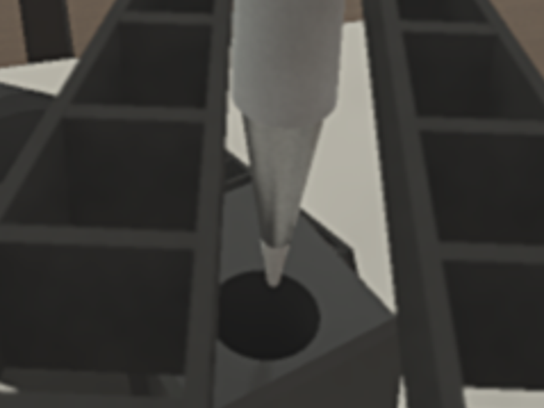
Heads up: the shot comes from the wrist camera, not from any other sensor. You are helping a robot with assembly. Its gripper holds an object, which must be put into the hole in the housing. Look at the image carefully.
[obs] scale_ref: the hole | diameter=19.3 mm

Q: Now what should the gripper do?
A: Move the object 0.13 cm left. Then slide it straight in.
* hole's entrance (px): [263, 313]
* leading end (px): [273, 281]
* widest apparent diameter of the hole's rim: 114 px
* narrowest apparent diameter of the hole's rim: 90 px
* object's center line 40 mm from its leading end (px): [285, 76]
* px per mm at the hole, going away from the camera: 4.7
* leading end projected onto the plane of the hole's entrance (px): [271, 317]
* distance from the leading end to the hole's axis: 0.15 cm
